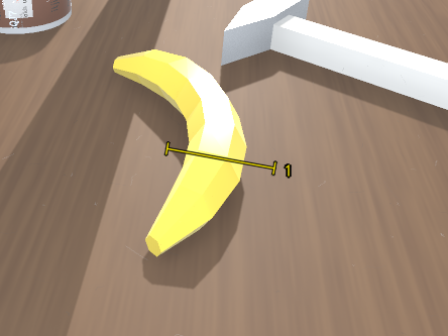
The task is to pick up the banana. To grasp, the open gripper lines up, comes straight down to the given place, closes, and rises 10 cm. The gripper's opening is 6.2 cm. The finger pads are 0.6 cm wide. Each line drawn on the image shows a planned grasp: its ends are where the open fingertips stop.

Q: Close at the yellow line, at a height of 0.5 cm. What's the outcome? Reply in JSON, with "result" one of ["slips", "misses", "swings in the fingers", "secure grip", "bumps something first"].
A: {"result": "secure grip"}
